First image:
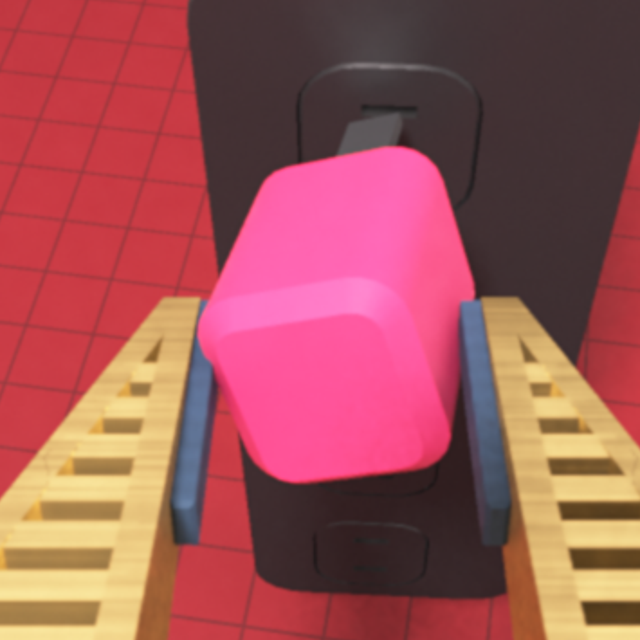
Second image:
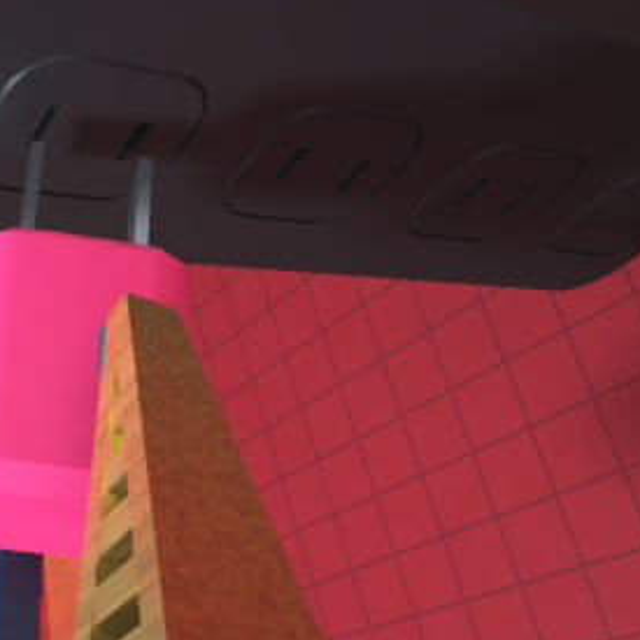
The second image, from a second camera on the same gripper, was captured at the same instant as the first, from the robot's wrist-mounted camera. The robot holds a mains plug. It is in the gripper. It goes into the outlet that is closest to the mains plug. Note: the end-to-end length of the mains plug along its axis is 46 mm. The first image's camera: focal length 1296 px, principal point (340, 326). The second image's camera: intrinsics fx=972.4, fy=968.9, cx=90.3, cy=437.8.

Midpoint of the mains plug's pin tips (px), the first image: (391, 168)
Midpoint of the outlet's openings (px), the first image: (387, 147)
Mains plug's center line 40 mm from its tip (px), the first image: (332, 363)
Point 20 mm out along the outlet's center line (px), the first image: (383, 272)
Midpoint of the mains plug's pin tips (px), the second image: (89, 165)
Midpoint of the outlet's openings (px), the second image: (90, 135)
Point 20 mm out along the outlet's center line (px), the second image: (138, 268)
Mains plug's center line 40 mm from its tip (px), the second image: (59, 473)
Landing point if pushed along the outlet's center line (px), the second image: (76, 129)
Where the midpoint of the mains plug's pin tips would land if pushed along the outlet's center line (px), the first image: (392, 135)
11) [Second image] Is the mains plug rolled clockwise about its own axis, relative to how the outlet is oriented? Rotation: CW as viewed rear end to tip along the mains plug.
No
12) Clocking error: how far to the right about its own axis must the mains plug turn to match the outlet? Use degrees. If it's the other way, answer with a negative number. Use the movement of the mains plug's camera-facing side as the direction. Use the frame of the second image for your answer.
20
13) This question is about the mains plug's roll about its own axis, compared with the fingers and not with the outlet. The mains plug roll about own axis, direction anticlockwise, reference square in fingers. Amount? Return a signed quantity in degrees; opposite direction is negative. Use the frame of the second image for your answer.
18
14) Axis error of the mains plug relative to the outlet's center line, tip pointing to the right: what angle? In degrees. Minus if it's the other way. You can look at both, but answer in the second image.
19
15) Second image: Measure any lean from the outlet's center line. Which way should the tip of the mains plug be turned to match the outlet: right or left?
Left
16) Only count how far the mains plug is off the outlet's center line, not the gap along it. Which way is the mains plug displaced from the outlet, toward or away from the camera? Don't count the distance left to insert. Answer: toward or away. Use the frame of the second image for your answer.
toward
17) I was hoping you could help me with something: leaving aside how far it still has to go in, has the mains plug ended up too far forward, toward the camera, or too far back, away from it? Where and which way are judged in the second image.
forward
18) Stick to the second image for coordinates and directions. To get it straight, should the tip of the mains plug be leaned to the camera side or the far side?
Lean it 7° to the camera side.
